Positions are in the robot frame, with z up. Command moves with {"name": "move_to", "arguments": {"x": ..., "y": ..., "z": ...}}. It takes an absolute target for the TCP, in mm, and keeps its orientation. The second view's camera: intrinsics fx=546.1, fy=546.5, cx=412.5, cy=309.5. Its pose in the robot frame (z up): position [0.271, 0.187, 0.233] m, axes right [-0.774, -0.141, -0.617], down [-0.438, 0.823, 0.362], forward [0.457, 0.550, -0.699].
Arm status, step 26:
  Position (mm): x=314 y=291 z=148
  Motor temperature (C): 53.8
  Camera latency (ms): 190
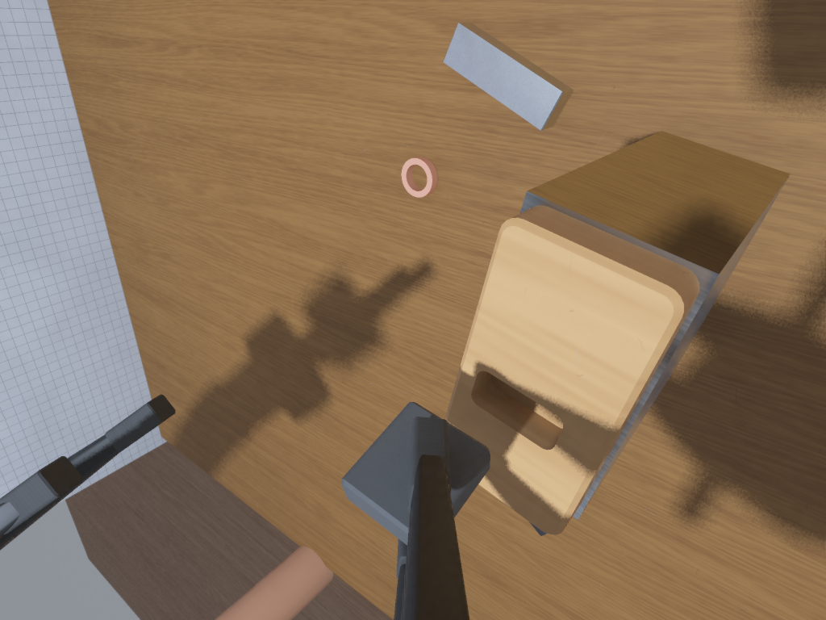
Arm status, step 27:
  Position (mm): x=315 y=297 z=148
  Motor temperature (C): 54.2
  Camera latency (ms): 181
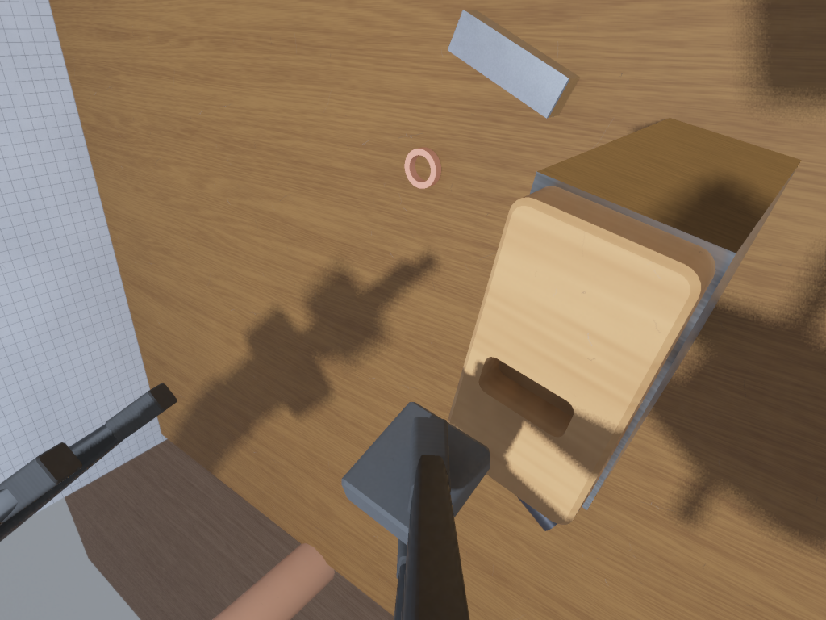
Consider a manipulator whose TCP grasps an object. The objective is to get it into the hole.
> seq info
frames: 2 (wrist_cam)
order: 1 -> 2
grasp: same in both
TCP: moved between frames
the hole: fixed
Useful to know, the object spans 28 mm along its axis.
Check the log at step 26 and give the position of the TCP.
x=314 y=291 z=148

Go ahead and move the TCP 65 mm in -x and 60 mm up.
{"name": "move_to", "arguments": {"x": 250, "y": 297, "z": 208}}
